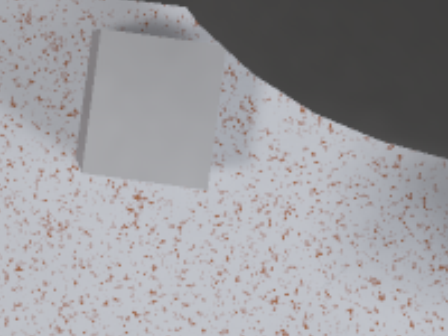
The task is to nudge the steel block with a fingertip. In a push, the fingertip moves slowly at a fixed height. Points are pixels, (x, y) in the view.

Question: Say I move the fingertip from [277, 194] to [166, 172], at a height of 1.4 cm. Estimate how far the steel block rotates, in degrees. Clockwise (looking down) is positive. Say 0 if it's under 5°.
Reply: 33

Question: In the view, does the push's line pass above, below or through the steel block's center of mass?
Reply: Below it

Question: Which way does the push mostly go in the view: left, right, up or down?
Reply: left
